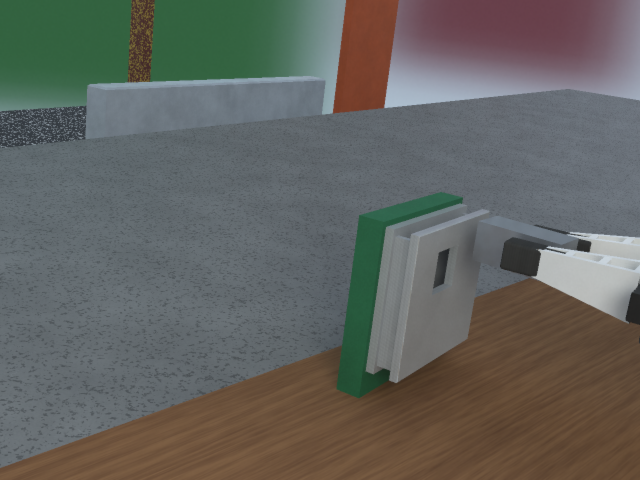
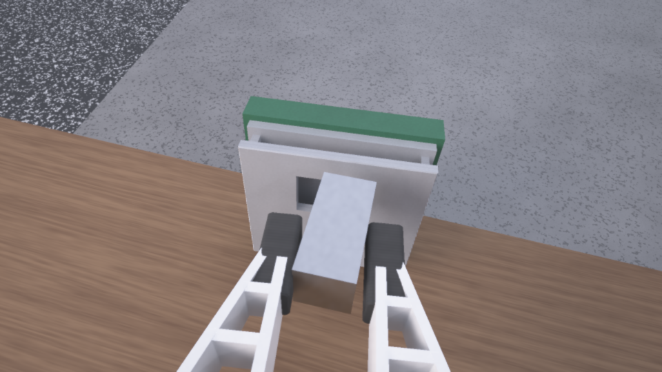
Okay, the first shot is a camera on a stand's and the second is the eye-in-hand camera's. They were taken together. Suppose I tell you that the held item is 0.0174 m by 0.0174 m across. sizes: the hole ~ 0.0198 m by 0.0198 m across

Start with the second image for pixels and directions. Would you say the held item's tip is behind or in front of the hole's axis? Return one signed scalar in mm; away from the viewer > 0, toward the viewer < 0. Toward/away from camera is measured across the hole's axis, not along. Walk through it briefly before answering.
The second image: leading end at [347, 194], hole at [321, 197]
The first image: leading end at [484, 237], hole at [445, 269]
Let g be the gap along the axis, d the offset away from the second image's camera, and s the offset to the right in the second image
s ≈ 9.4 mm
In the second image it looks -2.7 mm out along the axis: 0.75 g + 0.66 d - 0.03 s = -2.7
In the first image it looks -18.4 mm across the axis (down is positive): 0.97 d - 0.26 s = -18.4
Solving: g = 11.3 mm, d = -16.4 mm
So: -16.4

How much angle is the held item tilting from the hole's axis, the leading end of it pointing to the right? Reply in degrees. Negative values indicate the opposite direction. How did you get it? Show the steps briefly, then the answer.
Leading end at [347, 194]
30 mm back along its center line: [328, 268]
If it were straight, that would be at [336, 270]
The difference has a component of 8.0 px to the left
At about 3.44 px/mm, that's 8.0 / 3.44 = 2.3 mm
Its tail end leans asin(2.3 / 30) = 4° that way, so its leading end points to the right
So: 4
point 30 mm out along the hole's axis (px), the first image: [509, 288]
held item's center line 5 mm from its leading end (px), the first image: [494, 240]
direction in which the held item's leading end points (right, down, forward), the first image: [-0.77, -0.26, 0.58]
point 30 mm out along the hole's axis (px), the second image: [307, 262]
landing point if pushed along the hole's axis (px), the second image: [351, 171]
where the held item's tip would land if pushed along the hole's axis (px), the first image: [461, 231]

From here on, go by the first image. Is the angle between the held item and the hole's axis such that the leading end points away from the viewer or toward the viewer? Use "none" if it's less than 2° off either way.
away

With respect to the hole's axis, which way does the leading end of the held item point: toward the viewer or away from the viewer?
away
